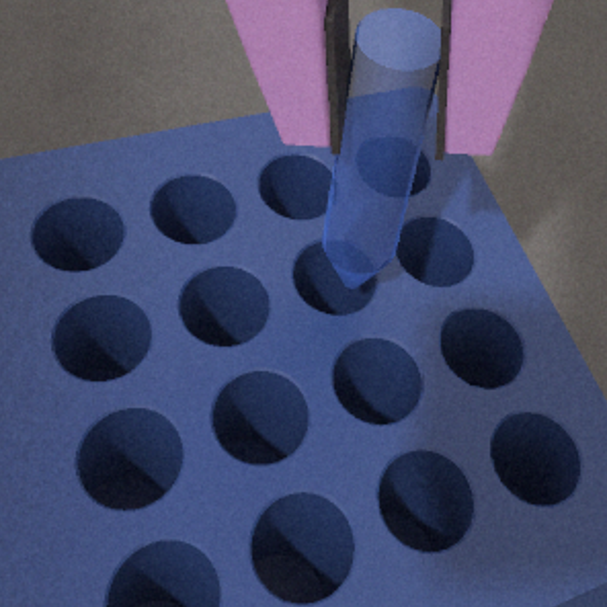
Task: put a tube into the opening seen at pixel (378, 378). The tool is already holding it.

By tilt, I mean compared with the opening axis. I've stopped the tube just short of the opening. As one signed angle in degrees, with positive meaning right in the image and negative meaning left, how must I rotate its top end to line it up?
5°
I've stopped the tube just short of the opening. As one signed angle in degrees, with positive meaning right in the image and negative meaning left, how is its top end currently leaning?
-5°
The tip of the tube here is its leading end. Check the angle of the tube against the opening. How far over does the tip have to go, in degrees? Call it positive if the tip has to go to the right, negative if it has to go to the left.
-5°
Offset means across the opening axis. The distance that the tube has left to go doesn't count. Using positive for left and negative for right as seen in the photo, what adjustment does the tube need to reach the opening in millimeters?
-7.7 mm
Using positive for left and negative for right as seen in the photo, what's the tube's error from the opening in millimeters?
+7.7 mm
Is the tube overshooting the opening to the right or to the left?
left
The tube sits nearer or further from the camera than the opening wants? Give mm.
Further, 10.2 mm.
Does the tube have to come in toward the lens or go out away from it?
in
